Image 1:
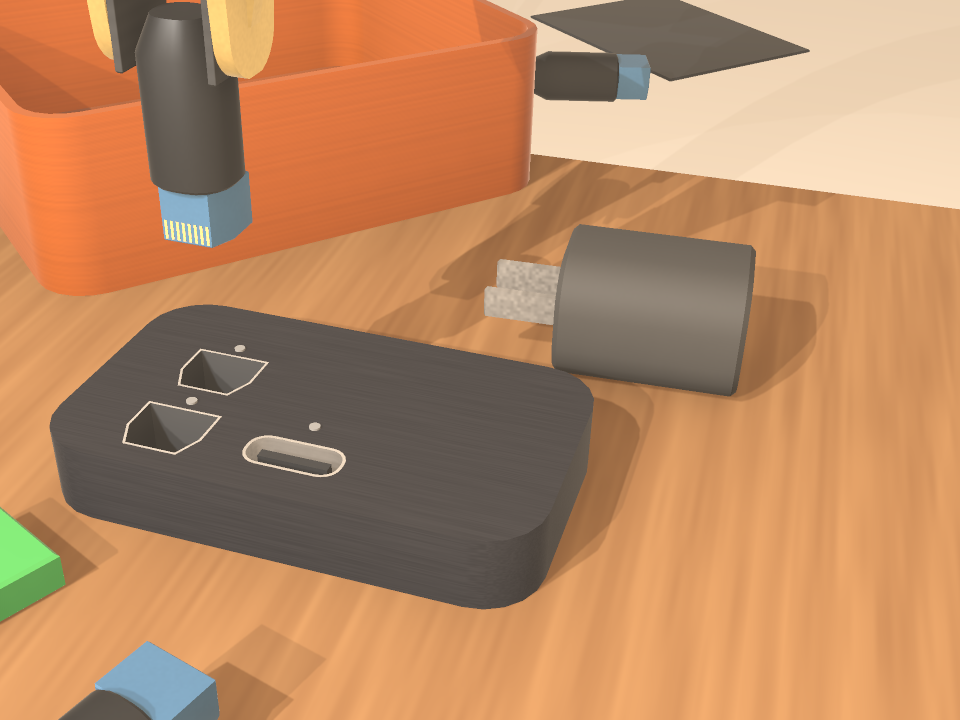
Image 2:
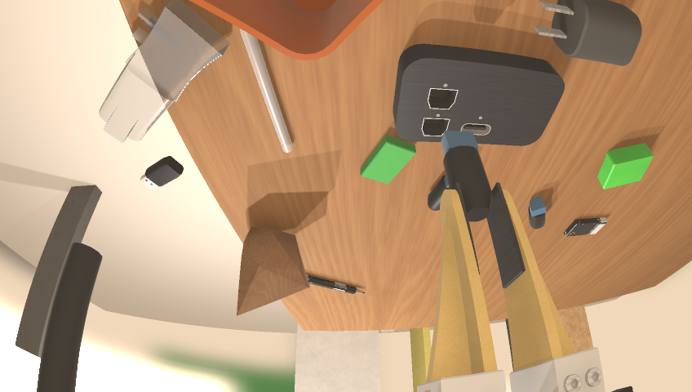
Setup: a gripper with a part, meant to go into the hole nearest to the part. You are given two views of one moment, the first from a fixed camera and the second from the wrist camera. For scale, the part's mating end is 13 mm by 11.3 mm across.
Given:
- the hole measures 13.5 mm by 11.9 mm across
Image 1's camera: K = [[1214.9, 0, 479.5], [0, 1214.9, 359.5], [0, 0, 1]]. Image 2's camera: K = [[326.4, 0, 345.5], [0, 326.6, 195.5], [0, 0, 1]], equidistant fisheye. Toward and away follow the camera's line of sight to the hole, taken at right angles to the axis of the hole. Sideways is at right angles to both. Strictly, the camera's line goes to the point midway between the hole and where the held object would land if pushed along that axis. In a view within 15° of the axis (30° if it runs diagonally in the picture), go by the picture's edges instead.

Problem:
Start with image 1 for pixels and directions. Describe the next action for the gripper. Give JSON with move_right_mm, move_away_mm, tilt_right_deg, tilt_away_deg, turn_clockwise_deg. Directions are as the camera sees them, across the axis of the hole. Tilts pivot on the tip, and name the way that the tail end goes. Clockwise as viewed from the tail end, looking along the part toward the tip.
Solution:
{"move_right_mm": 0.0, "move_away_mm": 0.0, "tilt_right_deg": 0, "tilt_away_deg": 0, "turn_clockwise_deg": 0}

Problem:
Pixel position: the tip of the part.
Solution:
(204, 230)

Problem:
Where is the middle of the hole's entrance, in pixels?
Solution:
(218, 372)

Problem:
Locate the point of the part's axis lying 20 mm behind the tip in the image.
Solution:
(193, 121)

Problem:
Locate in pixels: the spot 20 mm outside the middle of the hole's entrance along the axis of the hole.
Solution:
(209, 278)

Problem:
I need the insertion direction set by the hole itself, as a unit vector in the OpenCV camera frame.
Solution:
[-0.03, 0.85, 0.53]

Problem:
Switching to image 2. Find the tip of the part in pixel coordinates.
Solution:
(455, 140)

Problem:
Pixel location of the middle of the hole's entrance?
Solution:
(441, 99)

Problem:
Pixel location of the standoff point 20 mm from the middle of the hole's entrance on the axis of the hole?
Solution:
(450, 125)

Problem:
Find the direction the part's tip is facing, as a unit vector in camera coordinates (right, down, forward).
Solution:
[0.00, -0.81, 0.59]

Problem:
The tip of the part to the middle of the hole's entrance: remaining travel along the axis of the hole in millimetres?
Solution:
29.4 mm

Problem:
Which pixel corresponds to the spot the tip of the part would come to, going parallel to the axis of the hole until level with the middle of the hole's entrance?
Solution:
(441, 99)

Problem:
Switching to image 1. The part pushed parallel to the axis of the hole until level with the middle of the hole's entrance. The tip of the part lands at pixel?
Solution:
(218, 372)

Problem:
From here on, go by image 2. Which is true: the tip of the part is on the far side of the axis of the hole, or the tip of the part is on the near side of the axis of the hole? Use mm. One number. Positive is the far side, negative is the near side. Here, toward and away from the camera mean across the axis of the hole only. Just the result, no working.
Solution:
0.0
